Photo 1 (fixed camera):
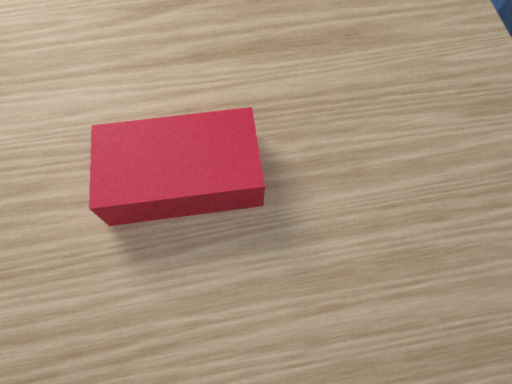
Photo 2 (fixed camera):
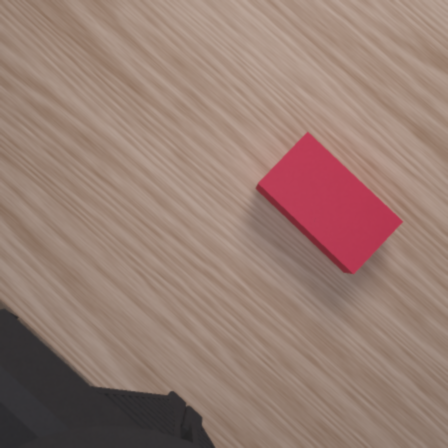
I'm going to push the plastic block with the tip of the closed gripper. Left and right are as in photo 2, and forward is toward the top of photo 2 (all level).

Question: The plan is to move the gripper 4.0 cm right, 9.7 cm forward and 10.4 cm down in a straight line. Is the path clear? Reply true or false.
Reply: false
